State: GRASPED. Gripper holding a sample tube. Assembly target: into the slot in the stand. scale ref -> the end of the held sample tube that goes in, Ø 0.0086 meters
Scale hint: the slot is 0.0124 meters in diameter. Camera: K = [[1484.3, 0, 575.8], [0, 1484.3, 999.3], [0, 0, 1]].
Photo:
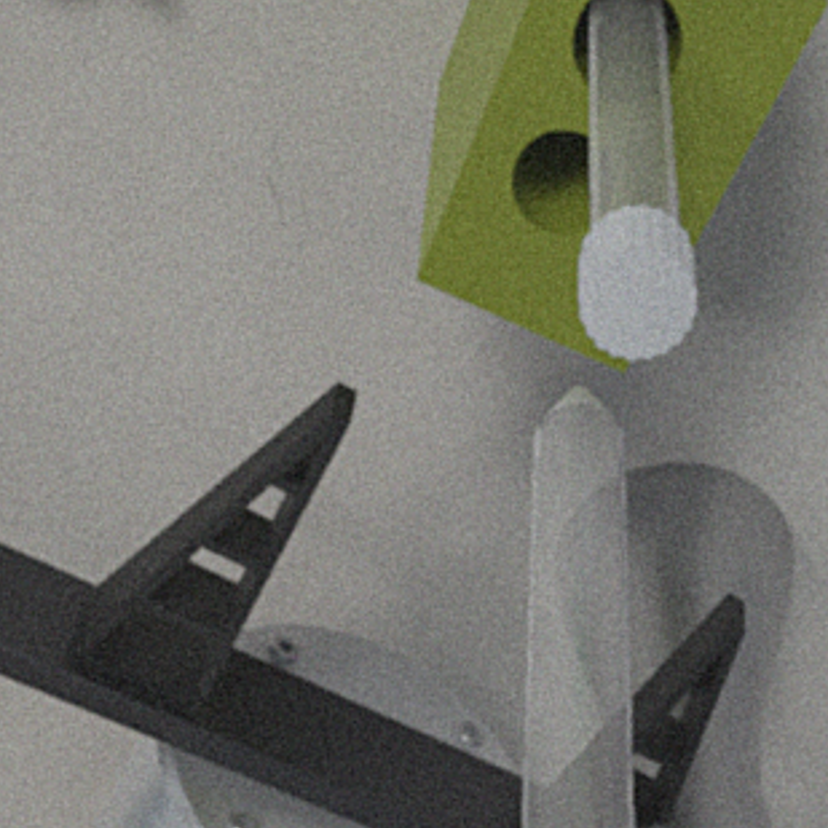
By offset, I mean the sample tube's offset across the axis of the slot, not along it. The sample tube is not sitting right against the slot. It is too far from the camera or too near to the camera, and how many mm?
Too near to the camera, by 3.6 mm.

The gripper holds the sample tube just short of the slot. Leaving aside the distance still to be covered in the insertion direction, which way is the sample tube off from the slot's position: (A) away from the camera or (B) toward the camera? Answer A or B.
B
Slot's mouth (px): (562, 183)
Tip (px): (579, 395)
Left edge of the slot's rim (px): (511, 183)
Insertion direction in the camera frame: [0.00, -0.82, 0.57]
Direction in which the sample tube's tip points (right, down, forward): [0.00, -0.82, 0.57]
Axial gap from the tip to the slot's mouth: 49.2 mm
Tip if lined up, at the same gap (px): (559, 427)
